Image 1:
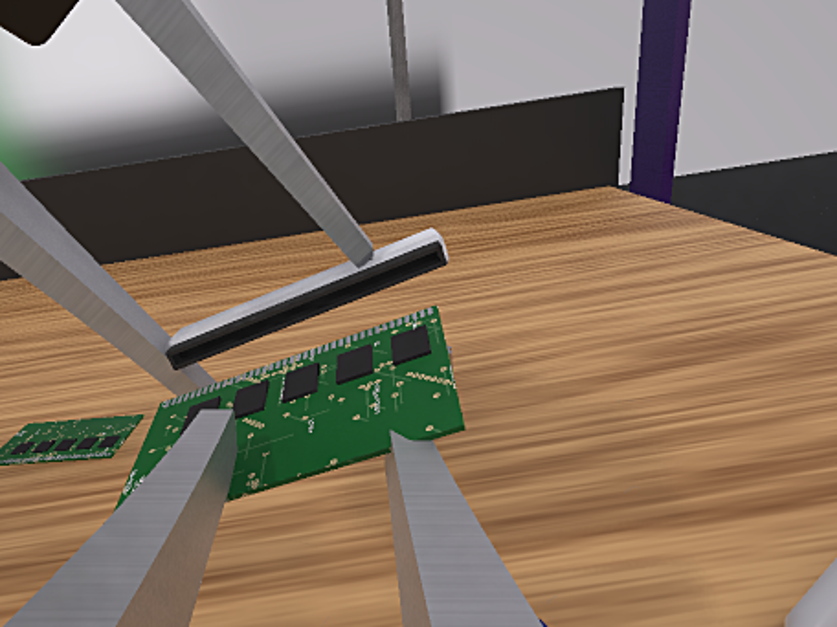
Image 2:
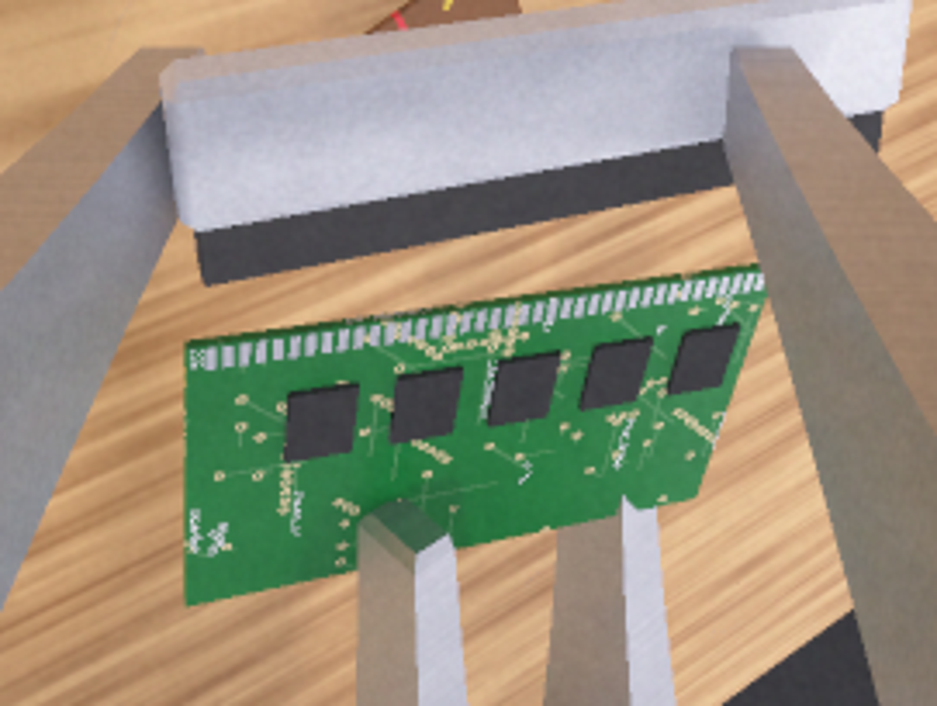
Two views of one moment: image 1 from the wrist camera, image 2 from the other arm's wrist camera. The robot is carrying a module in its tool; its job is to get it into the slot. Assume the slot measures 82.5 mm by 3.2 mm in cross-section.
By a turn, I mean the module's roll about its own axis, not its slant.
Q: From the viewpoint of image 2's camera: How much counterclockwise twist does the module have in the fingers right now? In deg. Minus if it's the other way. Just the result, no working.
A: -22

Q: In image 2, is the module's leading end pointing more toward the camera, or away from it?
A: Toward

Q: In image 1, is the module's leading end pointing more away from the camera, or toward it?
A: Away
